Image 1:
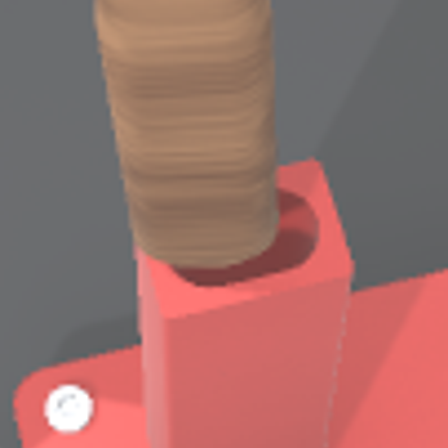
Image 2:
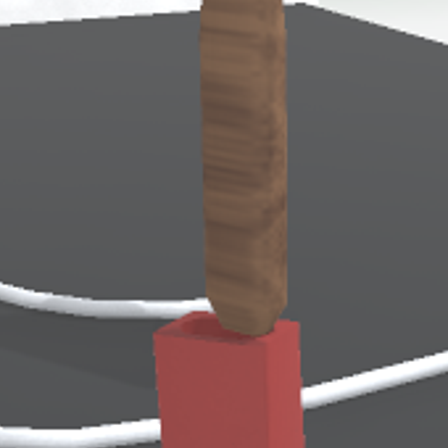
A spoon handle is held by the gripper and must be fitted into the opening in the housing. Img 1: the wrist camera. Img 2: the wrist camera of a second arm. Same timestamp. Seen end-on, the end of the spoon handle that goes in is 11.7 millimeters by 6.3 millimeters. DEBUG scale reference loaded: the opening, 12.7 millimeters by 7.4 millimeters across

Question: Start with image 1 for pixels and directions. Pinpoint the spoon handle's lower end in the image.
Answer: (207, 244)
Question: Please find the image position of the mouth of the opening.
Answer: (242, 237)
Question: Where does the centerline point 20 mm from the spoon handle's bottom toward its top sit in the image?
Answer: (195, 132)
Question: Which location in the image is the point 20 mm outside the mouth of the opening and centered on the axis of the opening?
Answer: (247, 122)
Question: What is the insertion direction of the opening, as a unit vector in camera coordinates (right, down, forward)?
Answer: [0.00, 0.45, 0.89]
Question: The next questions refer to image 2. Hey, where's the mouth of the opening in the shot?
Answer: (226, 327)
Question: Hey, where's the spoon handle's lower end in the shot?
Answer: (246, 327)
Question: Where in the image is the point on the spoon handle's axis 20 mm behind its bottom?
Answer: (244, 173)
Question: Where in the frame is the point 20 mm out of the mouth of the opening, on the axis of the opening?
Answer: (216, 174)
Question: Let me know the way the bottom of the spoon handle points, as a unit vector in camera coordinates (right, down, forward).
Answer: [0.00, 0.95, 0.32]
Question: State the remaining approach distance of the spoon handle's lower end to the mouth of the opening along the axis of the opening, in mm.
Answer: 0.3 mm
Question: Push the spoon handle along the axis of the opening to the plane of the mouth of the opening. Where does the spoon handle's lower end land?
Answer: (246, 330)
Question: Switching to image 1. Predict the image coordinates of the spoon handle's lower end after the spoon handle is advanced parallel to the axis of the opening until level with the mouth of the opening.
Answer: (207, 246)
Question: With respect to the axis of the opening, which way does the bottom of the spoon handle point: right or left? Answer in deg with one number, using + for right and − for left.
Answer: 3
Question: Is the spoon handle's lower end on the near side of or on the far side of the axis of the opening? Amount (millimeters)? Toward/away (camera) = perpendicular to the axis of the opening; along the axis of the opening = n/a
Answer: 0.9 mm to the near side
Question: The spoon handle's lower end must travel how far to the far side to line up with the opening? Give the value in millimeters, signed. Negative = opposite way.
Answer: 0.9
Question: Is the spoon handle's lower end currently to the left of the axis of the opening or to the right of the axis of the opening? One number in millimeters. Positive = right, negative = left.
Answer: -2.9
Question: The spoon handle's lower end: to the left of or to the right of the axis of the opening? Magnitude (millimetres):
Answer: 2.9 mm left
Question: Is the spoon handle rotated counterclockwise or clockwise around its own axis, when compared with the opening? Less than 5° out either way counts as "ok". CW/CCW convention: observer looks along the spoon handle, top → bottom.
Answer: clockwise
